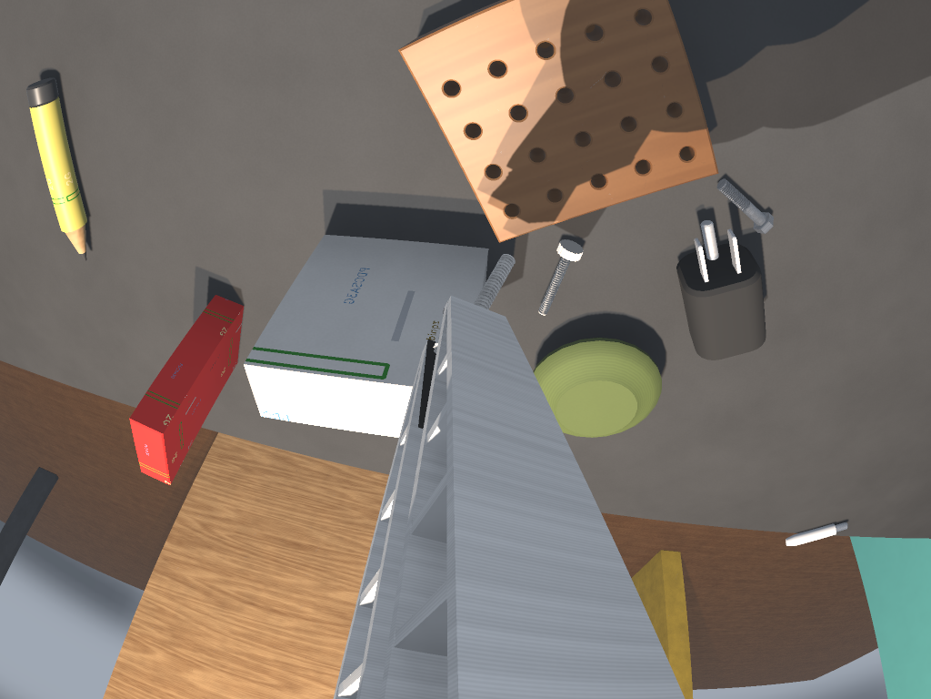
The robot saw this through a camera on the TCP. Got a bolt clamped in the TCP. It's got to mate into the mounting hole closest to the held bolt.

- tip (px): (508, 259)
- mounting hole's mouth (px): (512, 211)
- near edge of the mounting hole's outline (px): (512, 204)
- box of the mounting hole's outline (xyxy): [504, 204, 519, 217]
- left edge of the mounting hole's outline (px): (504, 210)
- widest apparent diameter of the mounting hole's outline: 15 px
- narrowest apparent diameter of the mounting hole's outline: 13 px
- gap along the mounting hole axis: 33.7 mm
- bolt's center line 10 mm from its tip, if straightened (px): (506, 280)
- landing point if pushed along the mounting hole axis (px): (513, 203)
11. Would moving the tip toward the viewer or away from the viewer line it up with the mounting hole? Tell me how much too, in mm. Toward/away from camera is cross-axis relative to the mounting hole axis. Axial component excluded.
2.9 mm away
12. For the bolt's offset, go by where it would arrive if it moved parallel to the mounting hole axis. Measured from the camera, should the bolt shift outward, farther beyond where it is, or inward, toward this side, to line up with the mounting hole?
Outward
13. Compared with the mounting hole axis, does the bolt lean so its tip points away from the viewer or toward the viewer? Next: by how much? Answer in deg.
13.2° toward
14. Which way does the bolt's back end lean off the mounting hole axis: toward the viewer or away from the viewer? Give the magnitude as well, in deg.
13.2° away
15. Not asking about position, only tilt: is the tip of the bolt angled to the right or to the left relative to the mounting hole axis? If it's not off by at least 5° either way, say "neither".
right
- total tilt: 22.0°
